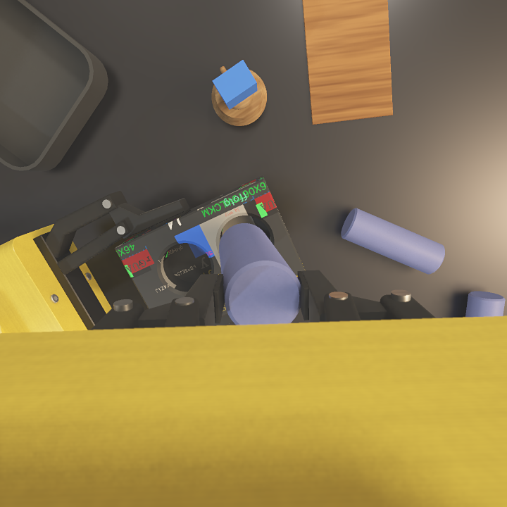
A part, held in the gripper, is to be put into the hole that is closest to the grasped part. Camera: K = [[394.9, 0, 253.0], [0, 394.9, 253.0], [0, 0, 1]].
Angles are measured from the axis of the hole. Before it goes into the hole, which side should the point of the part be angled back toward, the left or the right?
It should be angled back toward the right.
